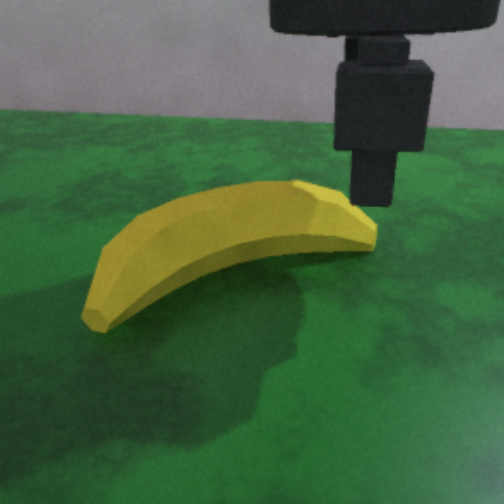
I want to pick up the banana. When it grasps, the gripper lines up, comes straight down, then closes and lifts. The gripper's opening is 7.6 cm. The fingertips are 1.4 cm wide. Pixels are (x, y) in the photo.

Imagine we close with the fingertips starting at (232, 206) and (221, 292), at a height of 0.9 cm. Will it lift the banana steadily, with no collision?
Yes.
